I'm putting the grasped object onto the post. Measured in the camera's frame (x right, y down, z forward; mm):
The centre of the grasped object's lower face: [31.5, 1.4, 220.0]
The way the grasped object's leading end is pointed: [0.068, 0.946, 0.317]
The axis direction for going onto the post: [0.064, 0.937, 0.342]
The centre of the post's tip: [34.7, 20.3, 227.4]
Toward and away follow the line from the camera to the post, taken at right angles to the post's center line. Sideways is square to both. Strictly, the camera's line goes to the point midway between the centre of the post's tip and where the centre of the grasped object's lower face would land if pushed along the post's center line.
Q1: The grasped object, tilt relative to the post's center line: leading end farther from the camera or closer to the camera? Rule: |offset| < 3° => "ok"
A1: ok
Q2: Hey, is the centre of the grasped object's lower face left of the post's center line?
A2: Yes
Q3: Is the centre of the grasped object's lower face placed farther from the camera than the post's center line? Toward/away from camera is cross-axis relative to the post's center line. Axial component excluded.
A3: No
